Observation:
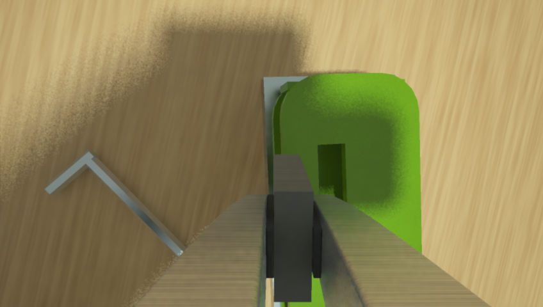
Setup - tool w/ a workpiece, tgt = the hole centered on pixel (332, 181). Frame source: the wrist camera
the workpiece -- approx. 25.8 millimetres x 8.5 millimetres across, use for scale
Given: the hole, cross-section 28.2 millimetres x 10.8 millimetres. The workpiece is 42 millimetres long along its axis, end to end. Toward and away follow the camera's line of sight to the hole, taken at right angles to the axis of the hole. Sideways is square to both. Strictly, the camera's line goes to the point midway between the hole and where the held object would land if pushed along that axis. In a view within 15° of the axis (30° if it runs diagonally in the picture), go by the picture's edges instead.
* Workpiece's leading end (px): [286, 192]
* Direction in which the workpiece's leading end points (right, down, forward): [0.00, -0.18, 0.98]
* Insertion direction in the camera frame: [-0.17, -0.06, 0.98]
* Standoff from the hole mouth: 11.4 mm
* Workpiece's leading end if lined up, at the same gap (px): [343, 185]
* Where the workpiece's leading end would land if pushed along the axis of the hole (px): [279, 187]

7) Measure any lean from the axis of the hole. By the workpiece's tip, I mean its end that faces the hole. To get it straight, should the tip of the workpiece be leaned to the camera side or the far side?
Lean it 5° to the camera side.

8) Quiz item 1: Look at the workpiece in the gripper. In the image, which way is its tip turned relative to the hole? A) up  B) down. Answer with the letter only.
A

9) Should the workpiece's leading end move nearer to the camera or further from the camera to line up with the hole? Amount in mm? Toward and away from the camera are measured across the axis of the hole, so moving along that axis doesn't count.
Further, 16.8 mm

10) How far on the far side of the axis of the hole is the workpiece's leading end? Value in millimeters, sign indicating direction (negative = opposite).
-16.8

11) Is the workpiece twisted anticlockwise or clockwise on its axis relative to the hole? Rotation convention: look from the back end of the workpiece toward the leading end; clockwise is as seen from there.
Clockwise
